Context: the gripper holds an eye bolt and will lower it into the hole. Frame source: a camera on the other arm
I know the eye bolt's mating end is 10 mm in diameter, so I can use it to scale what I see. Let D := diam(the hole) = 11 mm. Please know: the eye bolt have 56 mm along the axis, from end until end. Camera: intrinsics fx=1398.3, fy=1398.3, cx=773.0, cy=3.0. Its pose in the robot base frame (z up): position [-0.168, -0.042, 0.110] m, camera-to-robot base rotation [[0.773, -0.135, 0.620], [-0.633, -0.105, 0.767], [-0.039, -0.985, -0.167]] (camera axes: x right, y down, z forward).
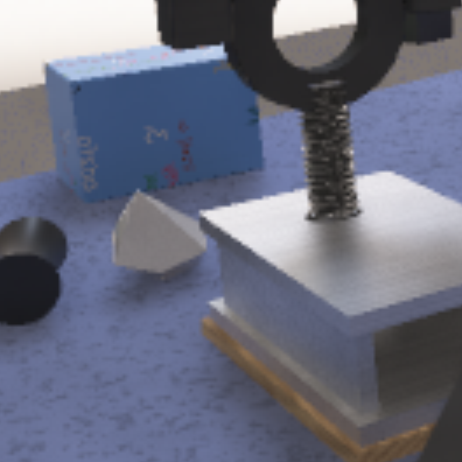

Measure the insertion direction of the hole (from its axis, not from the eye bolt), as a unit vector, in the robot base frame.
[0.00, 0.00, -1.00]
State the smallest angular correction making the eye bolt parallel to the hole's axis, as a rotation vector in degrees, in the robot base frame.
[0, 0, 0]
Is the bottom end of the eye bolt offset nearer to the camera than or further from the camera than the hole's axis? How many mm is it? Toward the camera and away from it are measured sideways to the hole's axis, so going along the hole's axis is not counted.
Hard to tell from this view: somewhere between 9 mm nearer and 2 mm further. A closer look or another angle would help.
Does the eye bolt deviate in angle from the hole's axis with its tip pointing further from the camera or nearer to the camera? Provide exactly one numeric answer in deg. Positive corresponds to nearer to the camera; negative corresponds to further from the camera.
0
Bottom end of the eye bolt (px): (334, 211)
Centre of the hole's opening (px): (334, 213)
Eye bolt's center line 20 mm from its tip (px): (324, 113)
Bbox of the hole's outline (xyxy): [305, 205, 362, 222]
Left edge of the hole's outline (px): (305, 217)
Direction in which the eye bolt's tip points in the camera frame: [0.04, 0.99, 0.17]
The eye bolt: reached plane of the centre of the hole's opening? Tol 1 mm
Yes
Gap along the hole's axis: 0 mm
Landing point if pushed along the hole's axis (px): (334, 213)
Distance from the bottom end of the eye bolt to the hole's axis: 0 mm
